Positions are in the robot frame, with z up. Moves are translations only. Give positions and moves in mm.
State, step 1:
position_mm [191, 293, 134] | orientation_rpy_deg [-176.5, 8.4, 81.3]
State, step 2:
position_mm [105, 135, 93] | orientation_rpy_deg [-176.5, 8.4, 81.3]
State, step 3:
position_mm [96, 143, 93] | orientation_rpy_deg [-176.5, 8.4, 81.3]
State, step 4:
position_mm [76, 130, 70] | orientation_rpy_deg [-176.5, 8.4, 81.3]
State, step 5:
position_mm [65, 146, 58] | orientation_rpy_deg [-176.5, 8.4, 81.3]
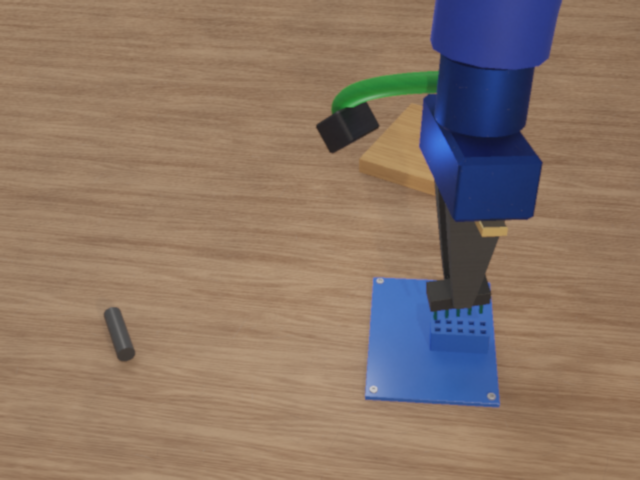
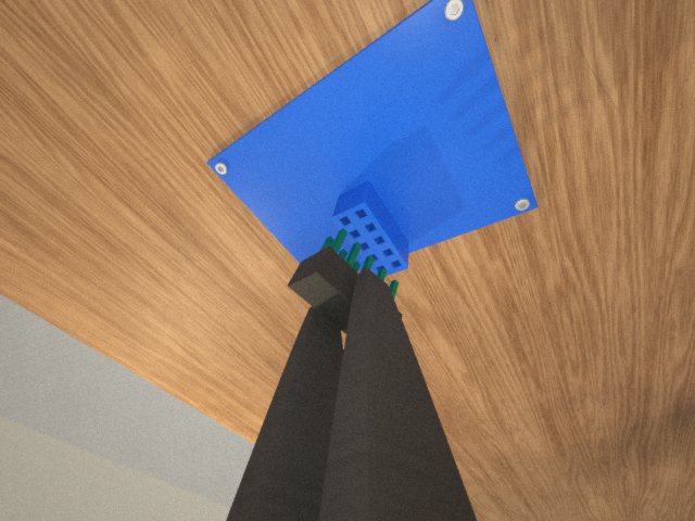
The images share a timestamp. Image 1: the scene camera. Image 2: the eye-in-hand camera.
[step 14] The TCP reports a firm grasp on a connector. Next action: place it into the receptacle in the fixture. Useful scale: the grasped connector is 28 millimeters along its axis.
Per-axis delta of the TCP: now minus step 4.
[-11, 16, -12]
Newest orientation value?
[-176.5, 8.4, 81.3]
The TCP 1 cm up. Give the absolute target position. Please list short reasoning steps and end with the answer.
Now at [65, 146, 58]
Move by [0, 0, 10]
x: 65 + 0 = 65
y: 146 + 0 = 146
z: 58 + 10 = 68
Answer: [65, 146, 68]
